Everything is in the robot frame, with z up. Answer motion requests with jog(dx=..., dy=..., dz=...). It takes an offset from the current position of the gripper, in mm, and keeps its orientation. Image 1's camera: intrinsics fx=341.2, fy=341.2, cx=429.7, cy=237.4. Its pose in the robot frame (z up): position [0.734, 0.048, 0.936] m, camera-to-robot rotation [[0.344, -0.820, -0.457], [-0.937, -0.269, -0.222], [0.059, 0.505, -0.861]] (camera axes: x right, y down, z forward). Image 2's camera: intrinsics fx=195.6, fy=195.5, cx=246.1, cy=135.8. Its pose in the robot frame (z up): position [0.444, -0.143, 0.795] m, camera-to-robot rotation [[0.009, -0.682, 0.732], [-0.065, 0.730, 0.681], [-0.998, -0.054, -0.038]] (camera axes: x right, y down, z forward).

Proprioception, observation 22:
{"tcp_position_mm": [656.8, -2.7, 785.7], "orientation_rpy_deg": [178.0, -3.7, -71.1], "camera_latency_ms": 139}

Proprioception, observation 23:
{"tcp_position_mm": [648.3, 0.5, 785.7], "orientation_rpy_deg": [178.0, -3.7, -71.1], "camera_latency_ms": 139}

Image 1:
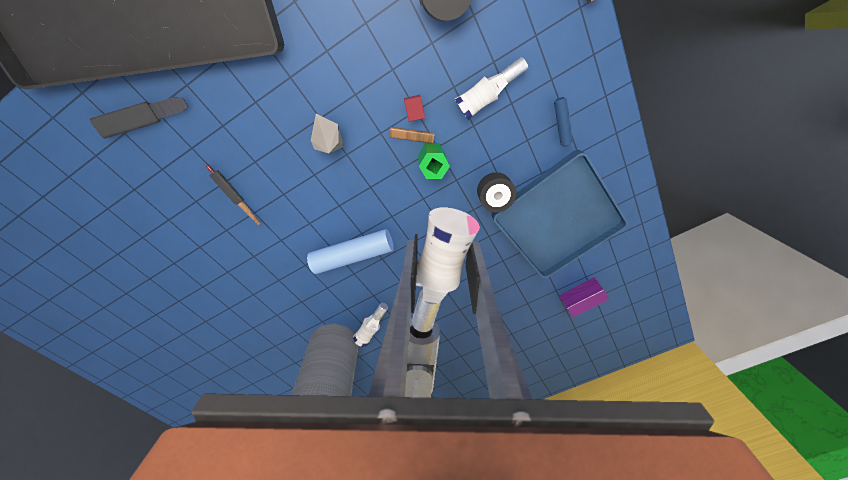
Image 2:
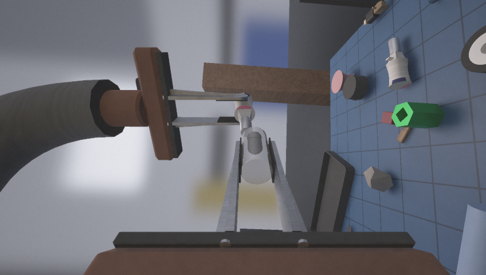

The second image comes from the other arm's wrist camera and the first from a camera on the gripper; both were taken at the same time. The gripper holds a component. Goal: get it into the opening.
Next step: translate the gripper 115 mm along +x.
jog(dx=115.0, dy=0.0, dz=0.0)
